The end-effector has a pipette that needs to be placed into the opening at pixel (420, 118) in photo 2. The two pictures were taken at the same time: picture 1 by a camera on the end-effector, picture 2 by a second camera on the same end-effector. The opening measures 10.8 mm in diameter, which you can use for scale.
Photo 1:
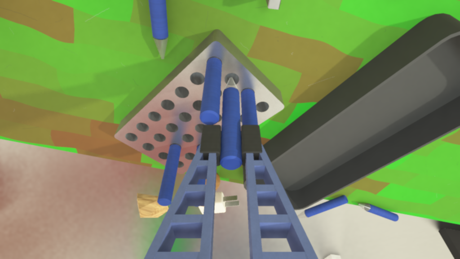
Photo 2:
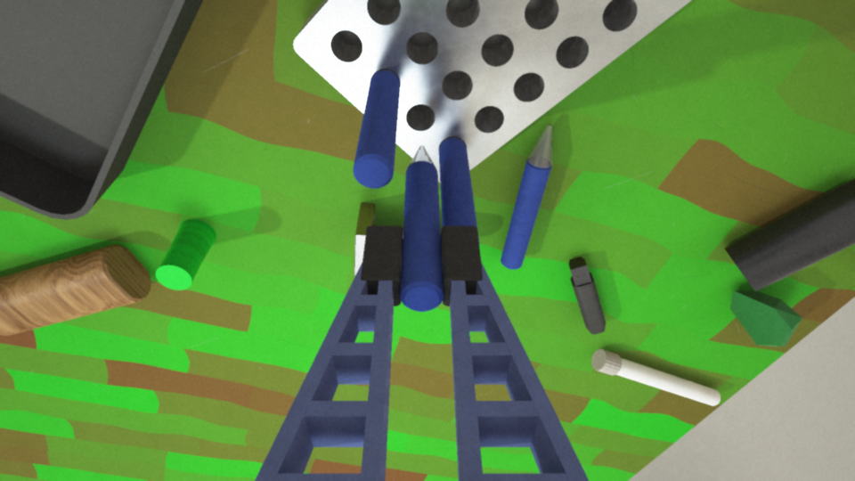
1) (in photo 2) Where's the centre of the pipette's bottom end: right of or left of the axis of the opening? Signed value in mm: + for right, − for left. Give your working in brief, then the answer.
Tip at x=421, y=147, opening at x=420, y=118
Gap along the axis ≈ 9.3 mm
Pushed straight in, it lands at x=421, y=135
Its miss has a component of 1.4 px right
Scale that way ≈ 2.73 px/mm
Offset = 1.4 / 2.73 = 0.5 mm
=> 0.5

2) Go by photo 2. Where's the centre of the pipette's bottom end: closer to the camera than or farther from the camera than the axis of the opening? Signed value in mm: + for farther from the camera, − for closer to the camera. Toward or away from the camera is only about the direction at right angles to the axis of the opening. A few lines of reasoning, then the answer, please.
Photo 2: tip at x=421, y=147, opening at x=420, y=118
Photo 1: tip at x=231, y=78, opening at x=231, y=79
Let g be the gap along the axis, d the offset away from photo 2's camera, and s the offset to the right in photo 2
s ≈ 0.5 mm
In photo 2 it looks 10.3 mm out along the axis: 0.44 g + 0.9 d = 10.3
In photo 1 it looks -0.6 mm out along the axis: 0.55 g - 0.84 d - 0.01 s = -0.6
Solving: g = 9.4 mm, d = 6.9 mm
=> 6.9

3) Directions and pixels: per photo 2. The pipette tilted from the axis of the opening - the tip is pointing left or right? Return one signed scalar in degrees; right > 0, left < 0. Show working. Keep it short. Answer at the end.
Tip at x=421, y=147
50 mm back along its center line: x=421, y=237
If it were straight, that would be at x=421, y=237
The difference has a component of 0.0 px right
At about 3.57 px/mm, that's 0.0 / 3.57 = 0.0 mm
Its back end leans asin(0.0 / 50) = 0° that way
=> 0
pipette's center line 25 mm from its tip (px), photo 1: x=231, y=101
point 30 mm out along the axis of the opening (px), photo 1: x=231, y=105
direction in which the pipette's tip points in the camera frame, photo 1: [0.00, -0.70, 0.72]
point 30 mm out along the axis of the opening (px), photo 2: x=420, y=161
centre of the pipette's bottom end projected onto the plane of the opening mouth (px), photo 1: x=231, y=71
